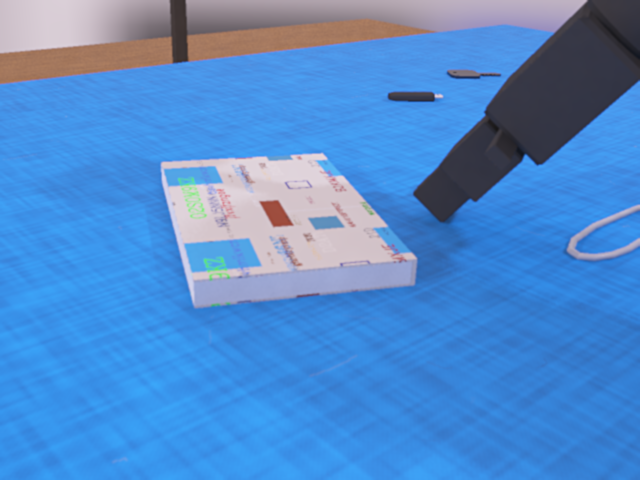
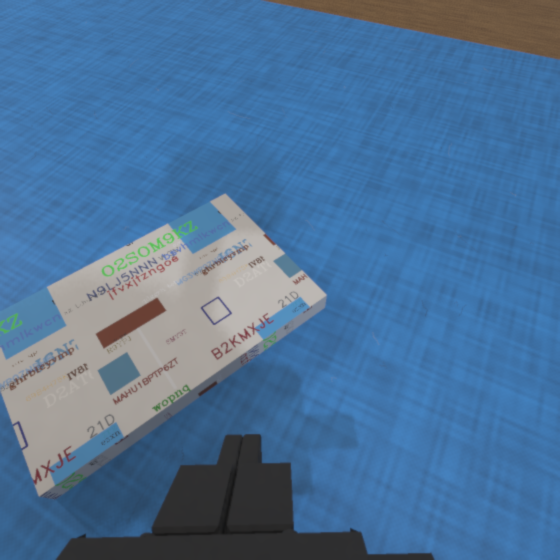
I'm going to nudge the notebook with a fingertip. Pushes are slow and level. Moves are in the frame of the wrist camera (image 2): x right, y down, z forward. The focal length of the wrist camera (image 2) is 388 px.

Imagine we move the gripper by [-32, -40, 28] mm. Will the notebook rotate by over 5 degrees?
No.
